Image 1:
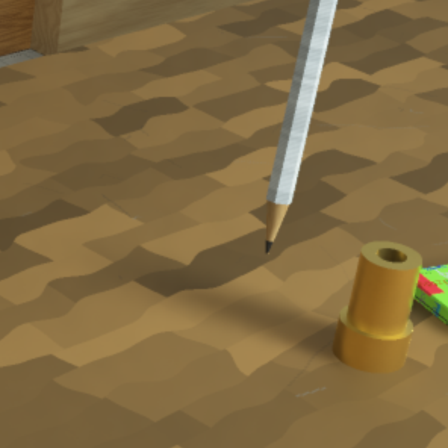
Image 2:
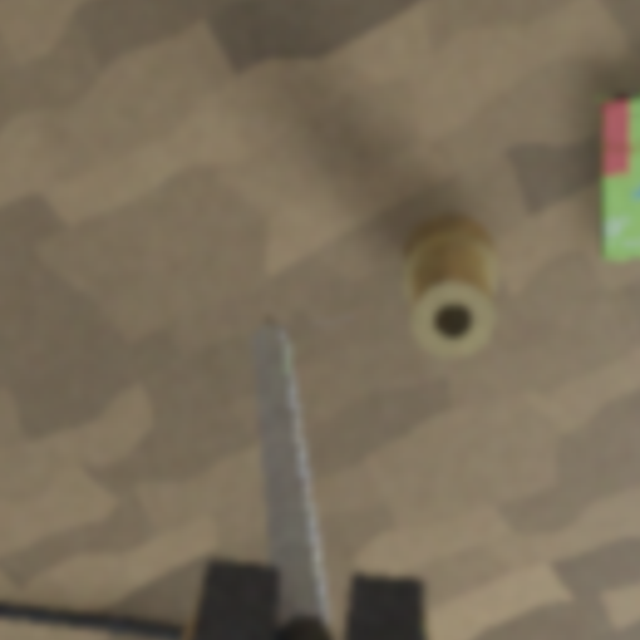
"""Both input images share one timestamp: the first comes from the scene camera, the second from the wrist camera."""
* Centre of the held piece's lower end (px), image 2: (267, 316)
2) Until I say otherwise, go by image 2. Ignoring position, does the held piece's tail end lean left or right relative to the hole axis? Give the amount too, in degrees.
7 degrees right
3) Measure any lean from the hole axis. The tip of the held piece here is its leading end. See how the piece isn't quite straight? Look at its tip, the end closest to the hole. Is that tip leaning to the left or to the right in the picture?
Left
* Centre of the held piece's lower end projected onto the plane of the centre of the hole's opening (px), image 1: (265, 261)
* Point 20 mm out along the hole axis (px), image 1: (407, 190)
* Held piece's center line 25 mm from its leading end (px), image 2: (271, 355)
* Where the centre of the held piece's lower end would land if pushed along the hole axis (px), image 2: (268, 311)
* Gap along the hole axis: 2.5 mm
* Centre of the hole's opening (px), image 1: (391, 255)
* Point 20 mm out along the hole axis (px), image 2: (456, 367)
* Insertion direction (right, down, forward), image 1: [-0.10, 0.85, 0.52]
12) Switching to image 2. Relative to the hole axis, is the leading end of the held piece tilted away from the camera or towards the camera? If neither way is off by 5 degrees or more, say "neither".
Away
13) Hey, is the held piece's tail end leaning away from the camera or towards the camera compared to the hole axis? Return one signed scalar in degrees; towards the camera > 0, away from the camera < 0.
+10
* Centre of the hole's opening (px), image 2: (453, 321)
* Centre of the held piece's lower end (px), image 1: (266, 253)
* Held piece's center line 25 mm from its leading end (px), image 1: (286, 164)
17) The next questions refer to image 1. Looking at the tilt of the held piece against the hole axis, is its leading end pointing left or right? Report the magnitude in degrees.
1 degree left
